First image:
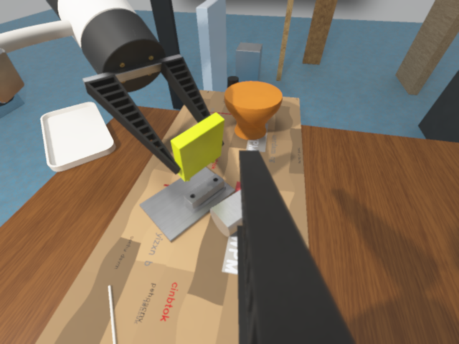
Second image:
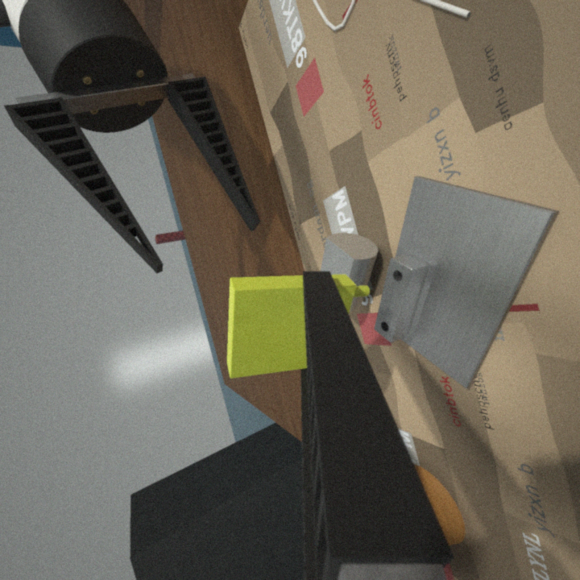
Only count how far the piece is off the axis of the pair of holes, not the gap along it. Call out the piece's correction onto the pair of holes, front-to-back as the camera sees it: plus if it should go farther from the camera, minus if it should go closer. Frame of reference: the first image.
-3 mm
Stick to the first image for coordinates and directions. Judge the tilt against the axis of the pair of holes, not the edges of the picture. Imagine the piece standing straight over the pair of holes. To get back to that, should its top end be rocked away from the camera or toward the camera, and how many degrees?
Away from the camera, 14 degrees.
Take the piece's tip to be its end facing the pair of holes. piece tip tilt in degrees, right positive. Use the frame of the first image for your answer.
-3
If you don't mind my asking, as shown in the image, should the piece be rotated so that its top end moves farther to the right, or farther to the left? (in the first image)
Its top end should move 3° farther to the left.
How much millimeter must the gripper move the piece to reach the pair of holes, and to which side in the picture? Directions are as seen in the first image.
2 mm to the right
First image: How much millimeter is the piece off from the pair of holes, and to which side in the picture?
2 mm to the left
